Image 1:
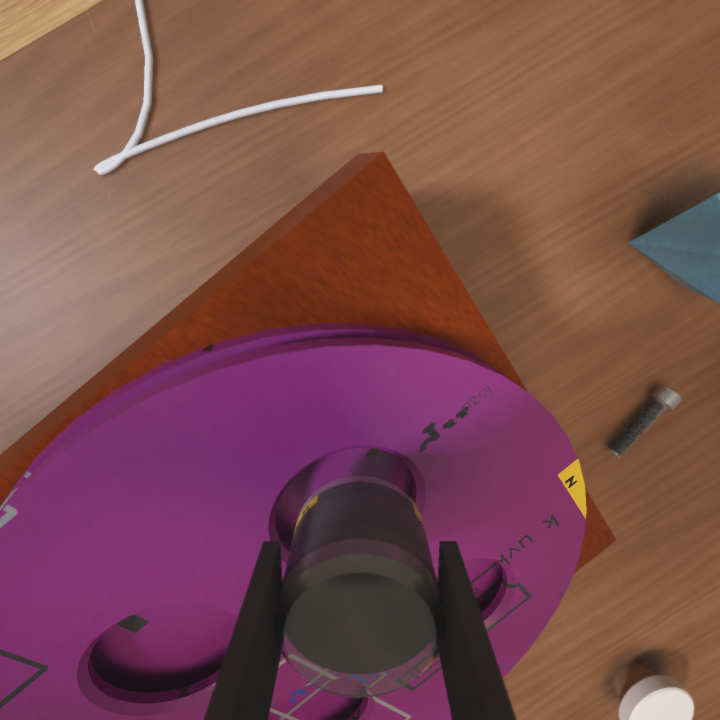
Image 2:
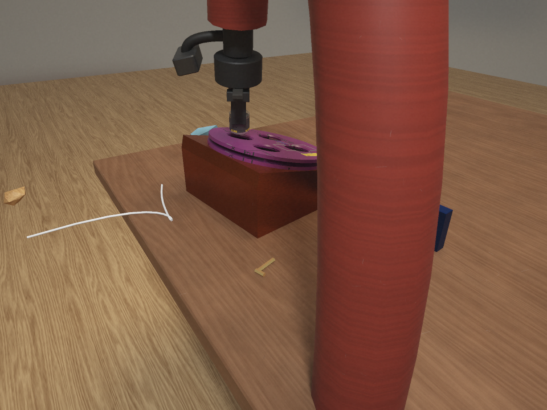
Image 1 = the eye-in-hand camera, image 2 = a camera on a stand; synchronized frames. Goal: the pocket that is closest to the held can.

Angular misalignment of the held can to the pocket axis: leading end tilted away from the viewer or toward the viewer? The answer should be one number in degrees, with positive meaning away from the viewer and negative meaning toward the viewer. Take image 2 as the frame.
18
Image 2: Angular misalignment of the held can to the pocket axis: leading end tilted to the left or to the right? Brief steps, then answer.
Leading end at [239, 130]
10 mm back along its center line: [239, 124]
If it were straight, that would be at [240, 124]
The difference has a component of 1.0 px to the left
At about 0.65 px/mm, that's 1.0 / 0.65 = 1.5 mm
Its tail end leans asin(1.5 / 10) = 9° that way, so its leading end points to the right
So: right
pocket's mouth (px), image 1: [351, 514]
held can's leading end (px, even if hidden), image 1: [360, 528]
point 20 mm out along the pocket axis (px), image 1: [375, 576]
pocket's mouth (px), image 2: [240, 136]
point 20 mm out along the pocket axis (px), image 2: [242, 123]
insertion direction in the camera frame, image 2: [-0.20, 0.92, 0.33]
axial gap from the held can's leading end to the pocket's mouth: 8.0 mm
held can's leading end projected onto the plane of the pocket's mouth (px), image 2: [238, 135]
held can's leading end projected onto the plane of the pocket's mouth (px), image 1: [351, 506]
